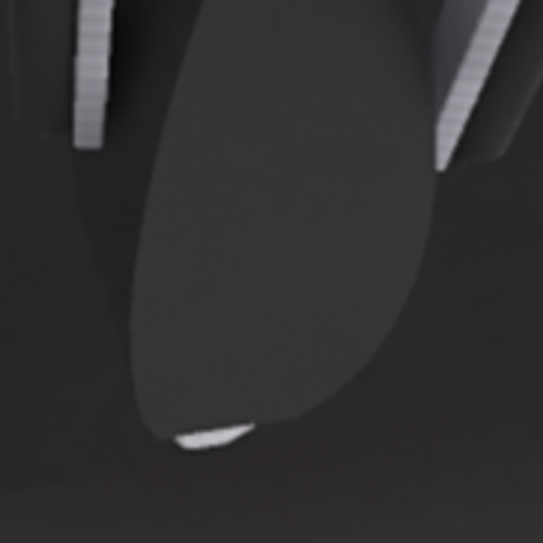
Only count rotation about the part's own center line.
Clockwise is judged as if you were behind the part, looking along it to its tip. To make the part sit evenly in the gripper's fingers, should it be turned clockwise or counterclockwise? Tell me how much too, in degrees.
clockwise, 14.7°
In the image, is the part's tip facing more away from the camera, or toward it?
away
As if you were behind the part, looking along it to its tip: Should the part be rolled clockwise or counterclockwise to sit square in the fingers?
clockwise
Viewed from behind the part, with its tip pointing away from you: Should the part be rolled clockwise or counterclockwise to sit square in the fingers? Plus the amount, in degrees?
clockwise, 14.7°
